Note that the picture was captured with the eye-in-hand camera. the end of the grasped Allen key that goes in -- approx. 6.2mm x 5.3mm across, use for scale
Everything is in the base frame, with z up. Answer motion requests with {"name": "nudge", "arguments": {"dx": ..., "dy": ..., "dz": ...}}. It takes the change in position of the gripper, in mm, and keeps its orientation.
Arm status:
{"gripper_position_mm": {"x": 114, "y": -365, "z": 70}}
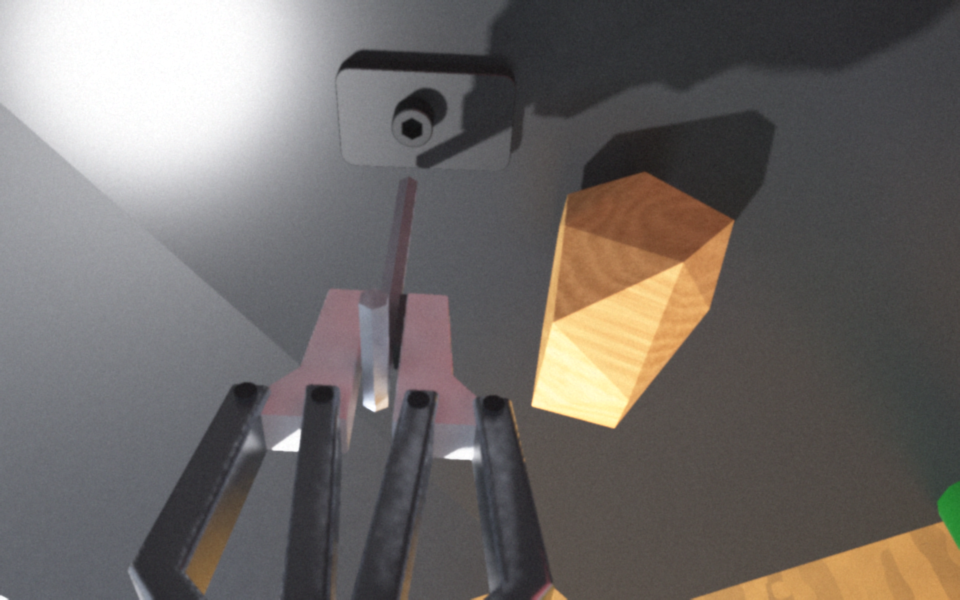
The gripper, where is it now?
{"x": 114, "y": -365, "z": 70}
